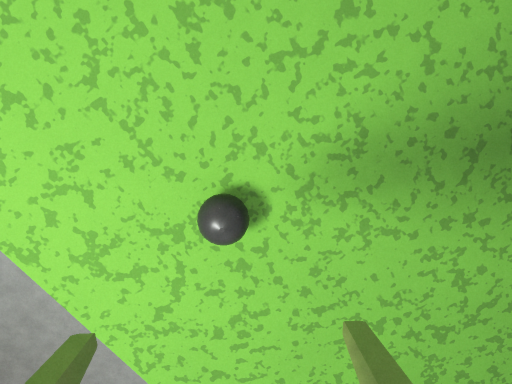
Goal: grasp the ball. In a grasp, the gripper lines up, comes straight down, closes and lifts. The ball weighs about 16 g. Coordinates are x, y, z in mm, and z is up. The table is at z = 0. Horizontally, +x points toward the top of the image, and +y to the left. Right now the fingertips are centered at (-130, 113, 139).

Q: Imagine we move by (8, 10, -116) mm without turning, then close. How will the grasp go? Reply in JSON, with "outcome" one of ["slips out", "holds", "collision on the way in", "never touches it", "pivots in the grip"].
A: {"outcome": "slips out"}

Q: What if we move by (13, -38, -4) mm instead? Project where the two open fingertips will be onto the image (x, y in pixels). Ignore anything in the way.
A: (210, 296) and (449, 285)

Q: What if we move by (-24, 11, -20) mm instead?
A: (99, 349) and (297, 340)

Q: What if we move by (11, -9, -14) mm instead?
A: (132, 284) and (356, 275)

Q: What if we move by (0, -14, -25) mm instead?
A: (156, 293) and (356, 284)
